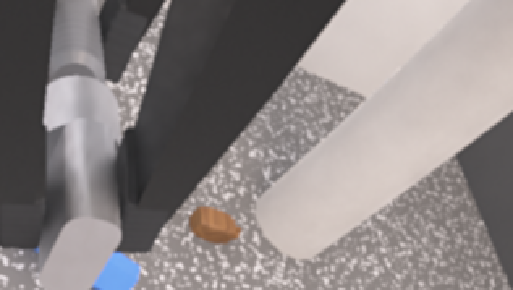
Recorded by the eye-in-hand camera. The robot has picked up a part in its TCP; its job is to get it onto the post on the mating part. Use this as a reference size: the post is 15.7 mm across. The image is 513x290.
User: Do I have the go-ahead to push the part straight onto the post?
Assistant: Yes. It's lined up and straight, so slide it straight on.
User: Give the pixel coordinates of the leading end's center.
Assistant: (75, 113)
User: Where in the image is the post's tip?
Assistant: (73, 85)
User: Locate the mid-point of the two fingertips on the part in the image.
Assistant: (74, 215)
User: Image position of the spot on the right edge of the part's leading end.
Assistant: (118, 110)
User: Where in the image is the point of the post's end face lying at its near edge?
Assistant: (72, 63)
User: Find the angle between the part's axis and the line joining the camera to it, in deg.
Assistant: 36
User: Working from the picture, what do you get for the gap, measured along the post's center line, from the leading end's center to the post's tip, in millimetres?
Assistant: 12
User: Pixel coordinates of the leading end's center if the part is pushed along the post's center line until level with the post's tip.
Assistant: (73, 85)
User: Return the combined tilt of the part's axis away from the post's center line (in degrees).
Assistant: 2
